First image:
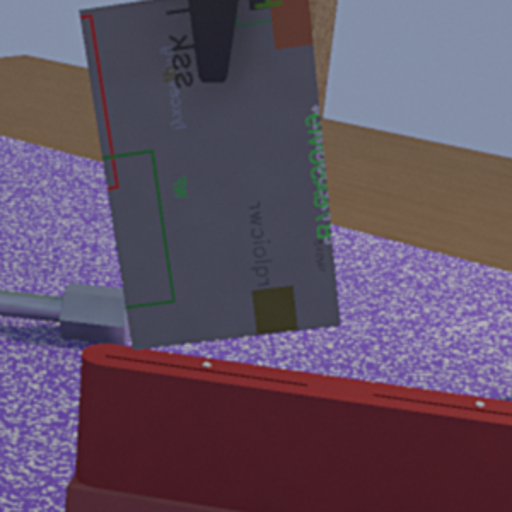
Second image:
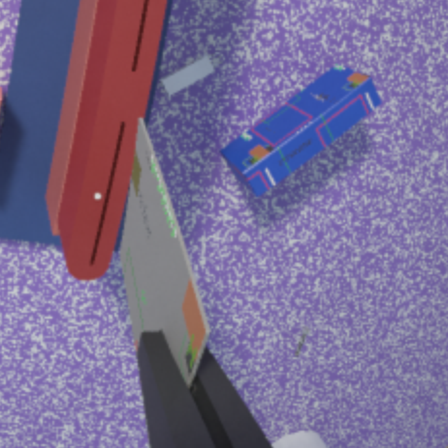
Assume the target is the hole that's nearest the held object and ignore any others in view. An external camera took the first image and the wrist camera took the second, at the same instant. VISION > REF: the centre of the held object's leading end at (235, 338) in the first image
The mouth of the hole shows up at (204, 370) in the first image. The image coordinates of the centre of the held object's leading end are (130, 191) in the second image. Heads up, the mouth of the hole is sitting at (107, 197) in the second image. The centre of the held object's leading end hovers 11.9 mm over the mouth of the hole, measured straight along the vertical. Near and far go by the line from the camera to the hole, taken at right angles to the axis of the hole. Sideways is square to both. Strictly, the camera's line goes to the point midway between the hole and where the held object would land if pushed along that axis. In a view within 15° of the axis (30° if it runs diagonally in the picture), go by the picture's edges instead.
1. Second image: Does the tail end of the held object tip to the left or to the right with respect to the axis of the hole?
Left
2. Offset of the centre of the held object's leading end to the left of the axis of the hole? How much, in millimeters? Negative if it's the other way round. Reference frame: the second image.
-7.9
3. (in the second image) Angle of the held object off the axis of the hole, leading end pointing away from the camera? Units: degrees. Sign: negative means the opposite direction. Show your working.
If it were straight, the held object would be seen about 25° from end-on
It's seen about 36° from end-on
Its tail end leans 36 - 25 = 11° further from the camera, so its leading end points nearer to the camera
=> -11
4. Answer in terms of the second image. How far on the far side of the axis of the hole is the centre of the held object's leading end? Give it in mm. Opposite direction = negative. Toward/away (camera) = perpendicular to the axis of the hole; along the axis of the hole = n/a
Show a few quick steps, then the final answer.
The second image: leading end at (130, 191), hole at (107, 197)
The first image: leading end at (235, 338), hole at (204, 370)
Let g be the gap along the axis, d the offset away from the second image's camera, and s the offset to the right in the second image
s ≈ 7.9 mm
In the second image it looks 1.2 mm out along the axis: 0.42 g + 0.91 d - 0.04 s = 1.2
In the first image it looks 9.1 mm out along the axis: 0.93 g - 0.18 d - 0.33 s = 9.1
Solving: g = 11.9 mm, d = -3.8 mm
=> -3.8
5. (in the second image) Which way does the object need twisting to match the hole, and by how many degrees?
Clockwise, 8°
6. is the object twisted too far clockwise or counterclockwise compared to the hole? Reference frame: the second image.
counterclockwise
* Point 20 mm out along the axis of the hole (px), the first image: (211, 299)
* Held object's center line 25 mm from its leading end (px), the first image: (223, 244)
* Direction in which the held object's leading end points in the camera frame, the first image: [0.15, 0.93, 0.34]
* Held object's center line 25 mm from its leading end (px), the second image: (142, 239)
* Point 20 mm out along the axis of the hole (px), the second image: (117, 221)
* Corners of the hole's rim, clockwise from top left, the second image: (120, 124), (125, 124), (93, 263), (89, 263)
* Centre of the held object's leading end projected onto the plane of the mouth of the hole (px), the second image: (123, 178)
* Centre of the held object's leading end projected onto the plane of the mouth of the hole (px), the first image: (231, 380)
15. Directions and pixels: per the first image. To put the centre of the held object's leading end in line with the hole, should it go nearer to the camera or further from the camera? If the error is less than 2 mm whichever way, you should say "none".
Further
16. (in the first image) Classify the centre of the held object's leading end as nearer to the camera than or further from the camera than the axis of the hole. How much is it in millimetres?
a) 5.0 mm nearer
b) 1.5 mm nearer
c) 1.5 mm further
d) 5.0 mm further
a
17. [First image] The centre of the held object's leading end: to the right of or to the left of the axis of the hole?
Right
